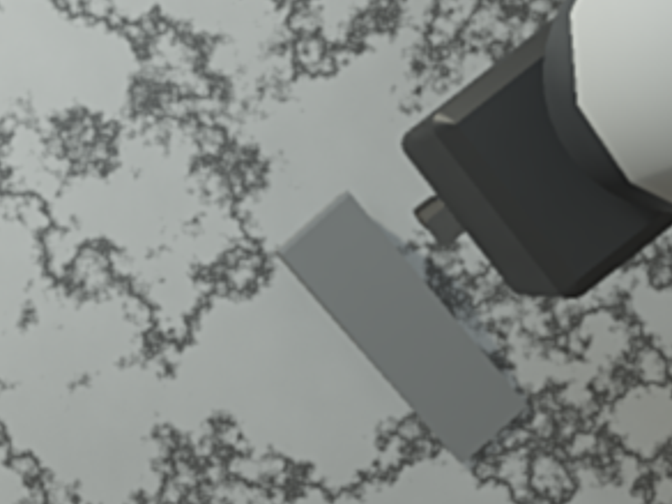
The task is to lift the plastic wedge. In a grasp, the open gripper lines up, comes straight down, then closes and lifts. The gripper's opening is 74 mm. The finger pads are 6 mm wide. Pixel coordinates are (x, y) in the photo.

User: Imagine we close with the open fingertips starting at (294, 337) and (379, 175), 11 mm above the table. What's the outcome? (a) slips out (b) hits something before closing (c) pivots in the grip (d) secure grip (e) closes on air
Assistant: d
